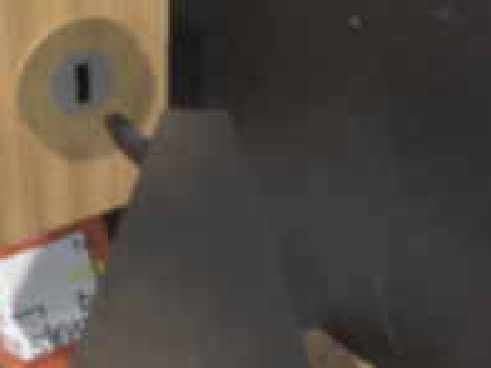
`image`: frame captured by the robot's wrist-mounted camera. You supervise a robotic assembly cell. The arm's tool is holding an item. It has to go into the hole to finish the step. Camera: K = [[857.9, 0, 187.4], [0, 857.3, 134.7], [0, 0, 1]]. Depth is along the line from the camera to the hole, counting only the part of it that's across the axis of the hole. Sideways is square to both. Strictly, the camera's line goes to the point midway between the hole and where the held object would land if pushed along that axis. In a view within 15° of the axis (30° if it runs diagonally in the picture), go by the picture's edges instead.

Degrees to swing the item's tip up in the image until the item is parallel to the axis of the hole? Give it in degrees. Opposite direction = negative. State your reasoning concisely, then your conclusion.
Tip at [110, 119]
10 mm back along its center line: [134, 143]
If it were straight, that would be at [135, 143]
The difference has a component of 1.1 px down in the image
At about 5.34 px/mm, that's 1.1 / 5.34 = 0.2 mm
Its back end leans asin(0.2 / 10) = 1° that way, so its tip points up in the image
So: -1

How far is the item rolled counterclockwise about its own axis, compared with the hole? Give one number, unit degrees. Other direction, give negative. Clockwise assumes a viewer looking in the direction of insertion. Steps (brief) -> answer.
Across its tip, its midline runs from [104, 122] to [115, 116]
Matched to the hole, that would run from [104, 121] to [115, 118]
So it's rolled about 13° counterclockwise
So: 13

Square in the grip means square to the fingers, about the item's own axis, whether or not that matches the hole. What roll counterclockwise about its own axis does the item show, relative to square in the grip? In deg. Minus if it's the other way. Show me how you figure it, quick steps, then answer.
Across its tip, its midline runs from [104, 122] to [115, 116]
Square in the fingers, that would run from [104, 121] to [115, 118]
So it's rolled about 13° counterclockwise
So: 13

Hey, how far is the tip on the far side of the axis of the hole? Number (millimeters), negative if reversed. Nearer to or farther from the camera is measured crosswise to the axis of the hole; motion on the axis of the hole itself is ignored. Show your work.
Tip at [110, 119], hole at [83, 83]
Gap along the axis ≈ 8.2 mm
Pushed straight in, it lands at [91, 102]
Its miss has a component of 18.7 px away from the camera
Scale that way ≈ 3.99 px/mm
Offset = 18.7 / 3.99 = 4.7 mm
So: 4.7
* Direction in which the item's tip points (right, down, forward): [-0.52, -0.47, 0.72]
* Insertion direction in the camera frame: [-0.53, -0.45, 0.72]
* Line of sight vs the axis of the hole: 37°
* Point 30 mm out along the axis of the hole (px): [159, 153]
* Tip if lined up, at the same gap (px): [102, 100]
